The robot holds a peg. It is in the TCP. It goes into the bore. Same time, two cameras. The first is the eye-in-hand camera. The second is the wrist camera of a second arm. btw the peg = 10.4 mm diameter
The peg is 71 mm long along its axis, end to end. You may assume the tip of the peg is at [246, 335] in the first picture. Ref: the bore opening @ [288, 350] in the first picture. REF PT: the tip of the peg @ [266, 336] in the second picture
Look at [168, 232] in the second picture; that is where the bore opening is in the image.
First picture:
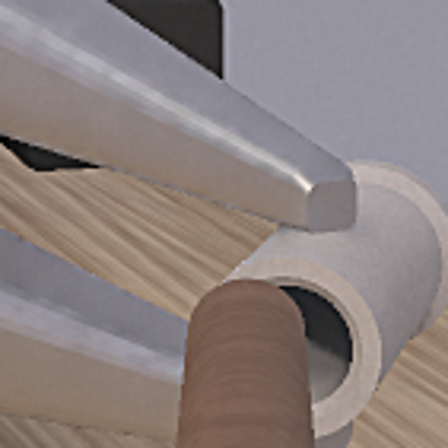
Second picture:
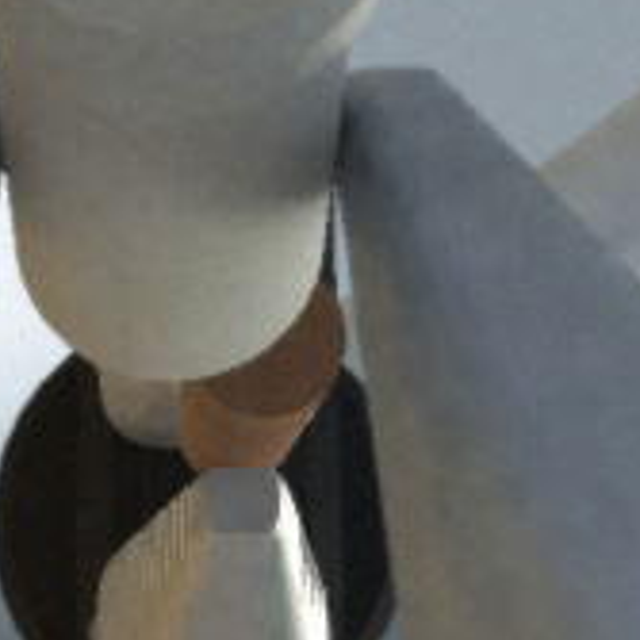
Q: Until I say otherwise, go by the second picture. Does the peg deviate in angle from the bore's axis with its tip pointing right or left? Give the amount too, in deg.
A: 1° right
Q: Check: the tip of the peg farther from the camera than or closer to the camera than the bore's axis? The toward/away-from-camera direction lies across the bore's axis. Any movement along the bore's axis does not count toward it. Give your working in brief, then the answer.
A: The second picture: tip at [266, 336], bore at [168, 232]
The first picture: tip at [246, 335], bore at [288, 350]
Let g be the gap along the axis, d the offset away from the second picture's camera, and s the offset to the right in the second picture
s ≈ 6.4 mm
In the second picture it looks 6.7 mm out along the axis: 0.39 g - 0.92 d + 0.05 s = 6.7
In the first picture it looks -3.6 mm across the axis (right is positive): 0.76 d - 0.65 s = -3.6
Solving: g = 18.1 mm, d = 0.7 mm
Final answer: farther
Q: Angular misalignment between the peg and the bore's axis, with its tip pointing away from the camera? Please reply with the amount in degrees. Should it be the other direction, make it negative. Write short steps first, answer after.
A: Tip at [266, 336]
50 mm back along its center line: [242, 407]
If it were straight, that would be at [246, 558]
The difference has a component of 145.5 px farther from the camera
At about 11.88 px/mm, that's 145.5 / 11.88 = 12.2 mm
Its tail end leans asin(12.2 / 50) = 14° that way, so its tip points closer to the camera
Final answer: -14
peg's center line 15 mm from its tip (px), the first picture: [245, 387]
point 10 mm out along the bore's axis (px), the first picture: [263, 379]
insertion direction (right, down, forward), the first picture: [0.25, -0.25, 0.93]
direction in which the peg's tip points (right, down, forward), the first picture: [0.01, -0.27, 0.96]
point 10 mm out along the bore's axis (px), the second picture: [168, 295]
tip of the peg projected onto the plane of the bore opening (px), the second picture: [276, 228]
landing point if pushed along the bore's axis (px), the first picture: [291, 286]
